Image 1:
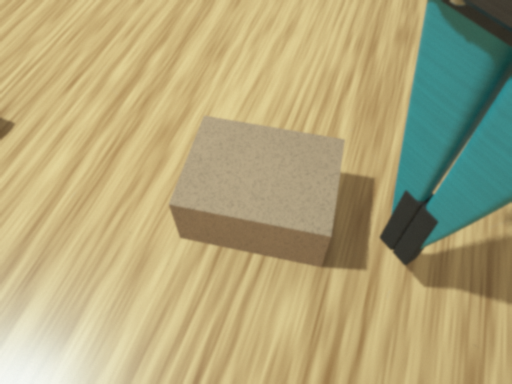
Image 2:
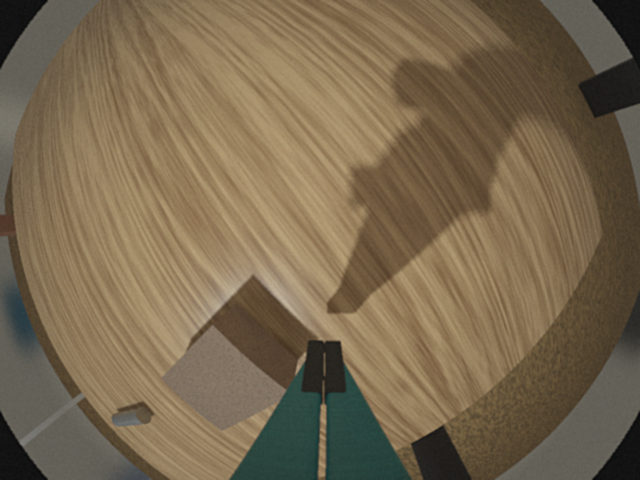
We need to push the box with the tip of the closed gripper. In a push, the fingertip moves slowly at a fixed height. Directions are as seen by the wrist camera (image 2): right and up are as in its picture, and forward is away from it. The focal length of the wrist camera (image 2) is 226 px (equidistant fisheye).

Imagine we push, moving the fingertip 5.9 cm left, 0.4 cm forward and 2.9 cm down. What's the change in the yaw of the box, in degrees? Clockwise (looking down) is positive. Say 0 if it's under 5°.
0

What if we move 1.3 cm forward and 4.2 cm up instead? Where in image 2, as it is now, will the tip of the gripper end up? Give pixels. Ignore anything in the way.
[324, 272]

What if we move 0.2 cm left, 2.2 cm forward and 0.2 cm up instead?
[320, 329]

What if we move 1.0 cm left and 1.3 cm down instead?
[307, 365]

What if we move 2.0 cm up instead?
[324, 315]

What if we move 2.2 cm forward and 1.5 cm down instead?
[323, 351]
